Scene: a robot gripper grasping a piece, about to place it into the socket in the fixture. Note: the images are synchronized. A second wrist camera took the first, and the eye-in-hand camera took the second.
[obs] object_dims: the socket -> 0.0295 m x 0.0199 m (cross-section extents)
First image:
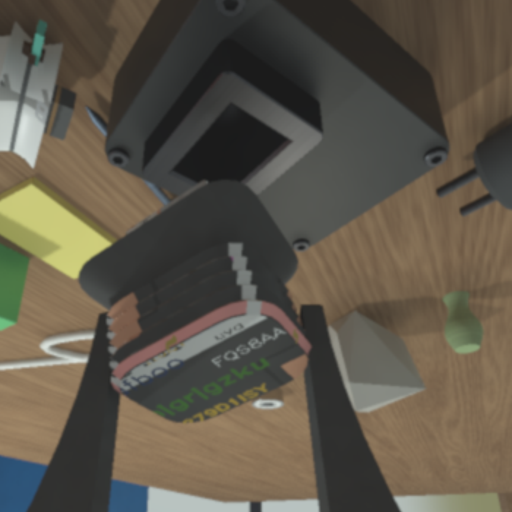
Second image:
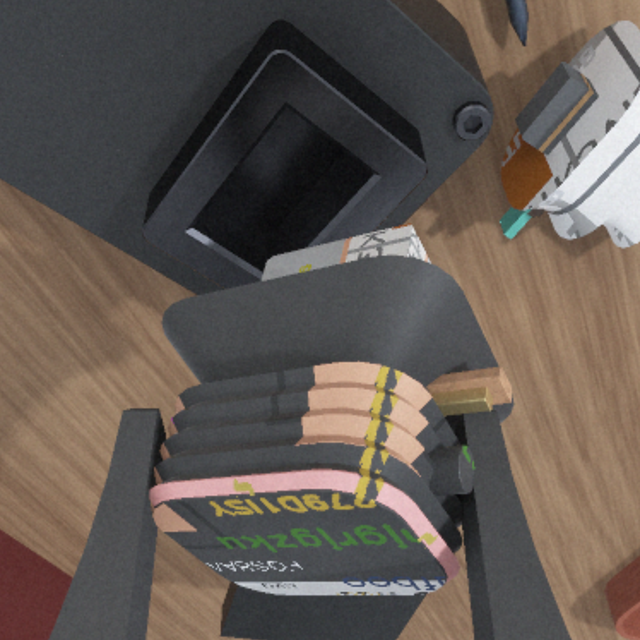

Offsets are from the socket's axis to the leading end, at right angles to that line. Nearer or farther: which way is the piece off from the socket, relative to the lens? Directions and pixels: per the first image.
Farther

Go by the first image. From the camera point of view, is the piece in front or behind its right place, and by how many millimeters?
Behind, 1.7 mm

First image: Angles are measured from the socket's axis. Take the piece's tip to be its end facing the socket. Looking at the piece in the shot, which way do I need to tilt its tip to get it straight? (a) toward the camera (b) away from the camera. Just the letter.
a

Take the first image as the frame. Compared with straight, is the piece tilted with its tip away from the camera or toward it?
It's tilted with its tip away from the camera.

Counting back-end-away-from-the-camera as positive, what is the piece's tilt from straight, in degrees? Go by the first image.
-13 degrees

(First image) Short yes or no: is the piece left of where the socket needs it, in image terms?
Yes

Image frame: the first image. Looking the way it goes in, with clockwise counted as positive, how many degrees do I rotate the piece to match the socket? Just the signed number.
-25

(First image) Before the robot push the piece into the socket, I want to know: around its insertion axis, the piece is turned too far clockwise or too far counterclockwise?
Too far clockwise

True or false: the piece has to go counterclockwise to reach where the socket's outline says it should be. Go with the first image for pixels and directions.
True.

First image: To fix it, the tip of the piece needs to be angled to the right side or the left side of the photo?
It needs to be angled to the right side.

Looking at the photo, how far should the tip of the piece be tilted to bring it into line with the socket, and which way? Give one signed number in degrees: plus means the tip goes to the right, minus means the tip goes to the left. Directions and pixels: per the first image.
11°

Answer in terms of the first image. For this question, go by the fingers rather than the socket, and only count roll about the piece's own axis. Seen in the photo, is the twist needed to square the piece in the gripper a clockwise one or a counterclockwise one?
It's a clockwise twist.

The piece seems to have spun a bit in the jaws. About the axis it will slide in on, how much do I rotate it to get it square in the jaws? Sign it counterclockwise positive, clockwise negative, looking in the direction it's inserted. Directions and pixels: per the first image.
-28°
